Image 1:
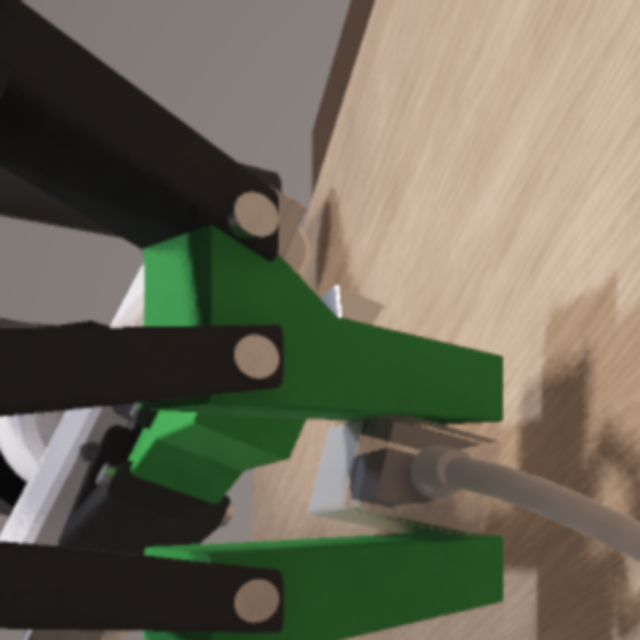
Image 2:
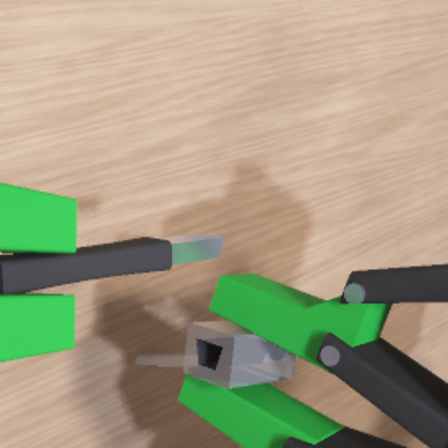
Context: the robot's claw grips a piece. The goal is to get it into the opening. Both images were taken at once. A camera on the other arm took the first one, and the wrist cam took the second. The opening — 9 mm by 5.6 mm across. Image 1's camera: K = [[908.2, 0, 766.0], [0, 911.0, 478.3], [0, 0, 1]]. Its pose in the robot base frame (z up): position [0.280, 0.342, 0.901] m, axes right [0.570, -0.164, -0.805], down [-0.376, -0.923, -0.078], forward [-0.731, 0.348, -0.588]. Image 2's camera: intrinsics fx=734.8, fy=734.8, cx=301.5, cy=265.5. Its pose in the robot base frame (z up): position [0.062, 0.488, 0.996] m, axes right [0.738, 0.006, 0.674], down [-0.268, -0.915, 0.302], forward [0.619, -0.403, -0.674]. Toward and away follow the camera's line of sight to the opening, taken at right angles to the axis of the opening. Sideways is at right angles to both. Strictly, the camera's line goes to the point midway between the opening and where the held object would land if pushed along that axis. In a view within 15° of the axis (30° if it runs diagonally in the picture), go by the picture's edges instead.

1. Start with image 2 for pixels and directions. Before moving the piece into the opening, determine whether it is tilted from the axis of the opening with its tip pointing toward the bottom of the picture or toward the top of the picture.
up
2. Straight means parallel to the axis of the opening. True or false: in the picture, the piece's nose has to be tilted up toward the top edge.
False
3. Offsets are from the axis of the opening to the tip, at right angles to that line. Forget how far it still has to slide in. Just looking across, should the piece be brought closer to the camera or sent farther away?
farther away
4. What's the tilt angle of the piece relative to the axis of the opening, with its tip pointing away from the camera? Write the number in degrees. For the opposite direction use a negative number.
+3
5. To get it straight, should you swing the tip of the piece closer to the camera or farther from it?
closer
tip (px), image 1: (358, 308)
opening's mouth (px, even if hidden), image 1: (376, 483)
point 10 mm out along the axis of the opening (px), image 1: (356, 487)
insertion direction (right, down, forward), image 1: [0.65, -0.06, -0.76]
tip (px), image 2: (212, 245)
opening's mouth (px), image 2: (208, 355)
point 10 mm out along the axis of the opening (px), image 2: (175, 358)
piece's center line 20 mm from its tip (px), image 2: (143, 255)
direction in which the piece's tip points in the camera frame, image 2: [0.59, -0.12, 0.80]
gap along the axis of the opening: 8.4 mm
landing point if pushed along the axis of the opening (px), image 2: (239, 246)
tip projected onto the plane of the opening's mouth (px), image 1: (376, 297)
